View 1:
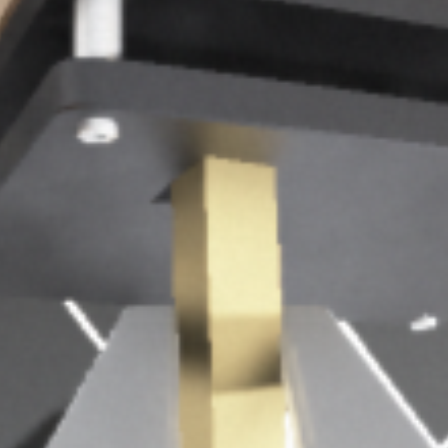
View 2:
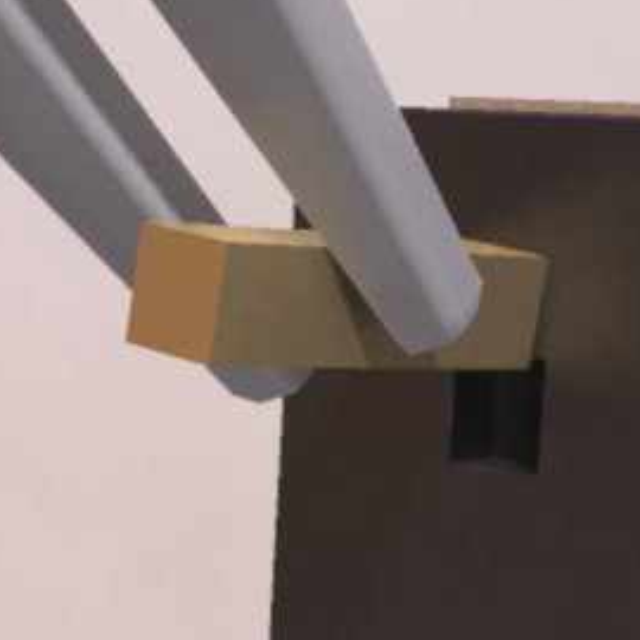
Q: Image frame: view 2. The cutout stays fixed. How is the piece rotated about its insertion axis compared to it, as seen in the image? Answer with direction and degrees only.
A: clockwise 6 degrees
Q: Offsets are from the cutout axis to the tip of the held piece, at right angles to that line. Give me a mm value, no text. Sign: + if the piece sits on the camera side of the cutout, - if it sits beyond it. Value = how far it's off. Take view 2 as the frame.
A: 0.8
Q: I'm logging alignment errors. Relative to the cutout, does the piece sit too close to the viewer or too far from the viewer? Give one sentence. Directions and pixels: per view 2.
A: It sits too close to the viewer.
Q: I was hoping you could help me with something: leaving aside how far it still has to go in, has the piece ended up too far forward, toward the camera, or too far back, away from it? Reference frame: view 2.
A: forward
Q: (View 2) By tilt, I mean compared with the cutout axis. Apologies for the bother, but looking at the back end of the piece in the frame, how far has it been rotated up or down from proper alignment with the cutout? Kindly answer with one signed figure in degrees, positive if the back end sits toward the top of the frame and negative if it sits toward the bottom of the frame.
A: +2°
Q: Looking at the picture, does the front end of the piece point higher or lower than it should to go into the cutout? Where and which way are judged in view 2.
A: lower
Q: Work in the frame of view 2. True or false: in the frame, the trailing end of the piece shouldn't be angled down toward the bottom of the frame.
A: False
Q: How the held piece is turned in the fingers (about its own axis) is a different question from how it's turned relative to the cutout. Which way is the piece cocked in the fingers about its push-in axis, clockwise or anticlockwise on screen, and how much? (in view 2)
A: clockwise, 25°
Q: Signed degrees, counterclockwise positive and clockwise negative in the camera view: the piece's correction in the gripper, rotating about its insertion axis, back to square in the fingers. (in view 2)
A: 25°
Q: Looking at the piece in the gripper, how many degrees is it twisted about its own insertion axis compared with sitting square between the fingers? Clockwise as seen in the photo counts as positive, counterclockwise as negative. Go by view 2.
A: 25°
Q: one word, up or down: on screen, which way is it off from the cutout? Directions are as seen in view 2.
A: up
